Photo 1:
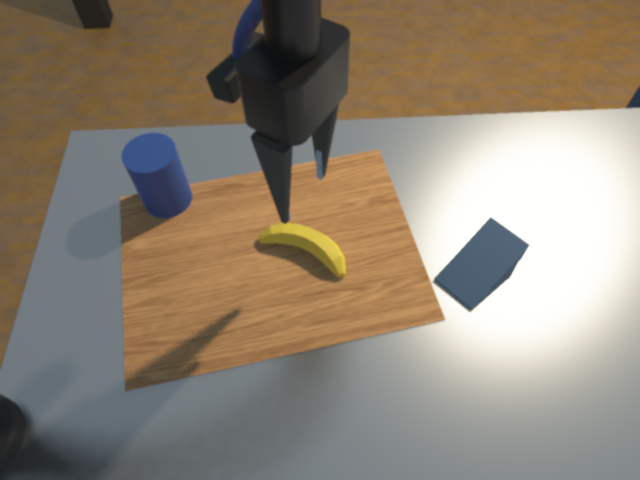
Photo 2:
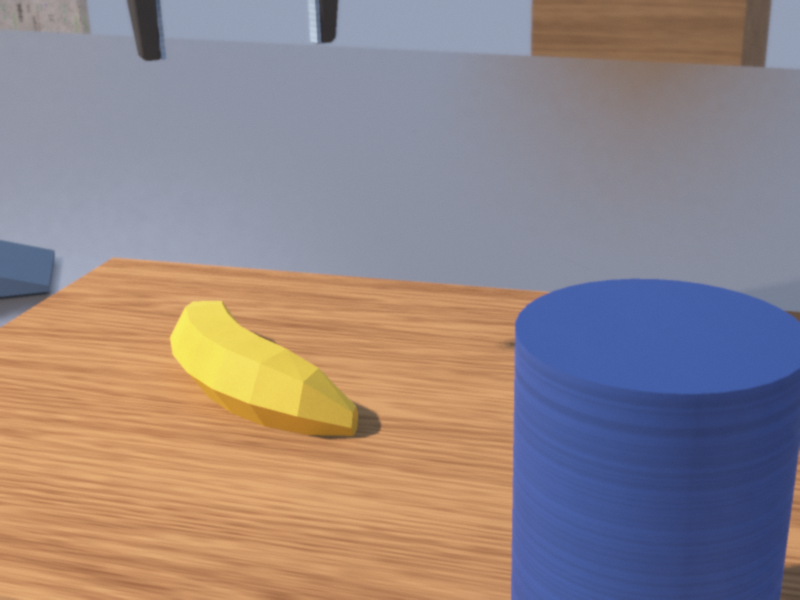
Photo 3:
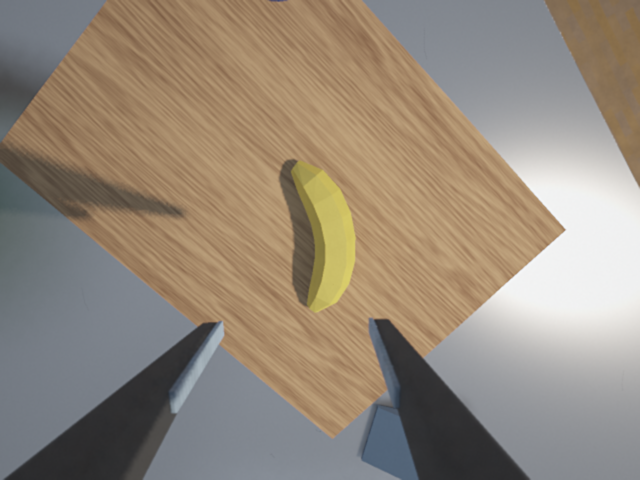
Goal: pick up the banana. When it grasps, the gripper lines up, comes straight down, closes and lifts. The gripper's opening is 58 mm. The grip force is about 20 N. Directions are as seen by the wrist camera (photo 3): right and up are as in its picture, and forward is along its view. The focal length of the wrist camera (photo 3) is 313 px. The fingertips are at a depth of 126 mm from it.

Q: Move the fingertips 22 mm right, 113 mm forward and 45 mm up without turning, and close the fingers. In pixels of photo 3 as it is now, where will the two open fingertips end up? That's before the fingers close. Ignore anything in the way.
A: (298, 226) and (374, 224)

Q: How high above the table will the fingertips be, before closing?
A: 9 mm

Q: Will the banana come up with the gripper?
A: Yes

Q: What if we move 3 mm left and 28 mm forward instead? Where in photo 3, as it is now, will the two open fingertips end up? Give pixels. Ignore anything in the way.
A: (235, 311) and (353, 309)

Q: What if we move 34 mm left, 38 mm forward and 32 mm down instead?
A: (180, 368) and (292, 365)
